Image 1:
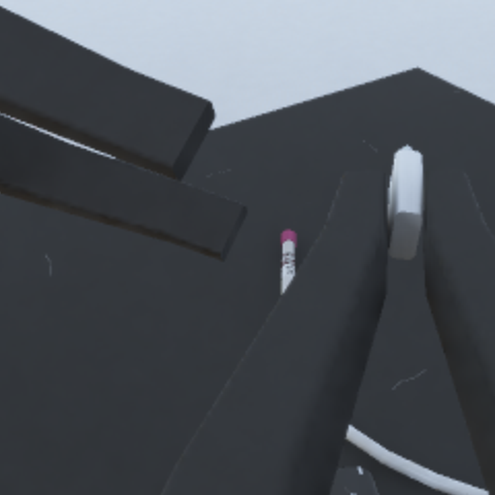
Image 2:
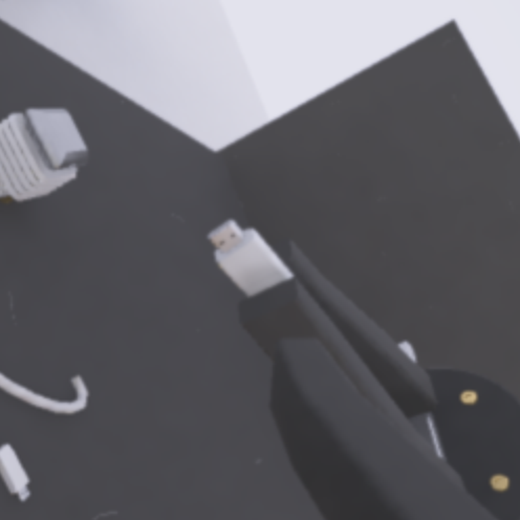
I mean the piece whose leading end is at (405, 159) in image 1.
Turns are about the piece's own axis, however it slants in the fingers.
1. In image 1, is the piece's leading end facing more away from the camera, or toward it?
Away
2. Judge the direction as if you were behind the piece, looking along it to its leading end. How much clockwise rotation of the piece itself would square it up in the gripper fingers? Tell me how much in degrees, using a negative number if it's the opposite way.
-10
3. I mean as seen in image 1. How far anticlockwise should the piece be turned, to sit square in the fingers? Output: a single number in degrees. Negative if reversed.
10
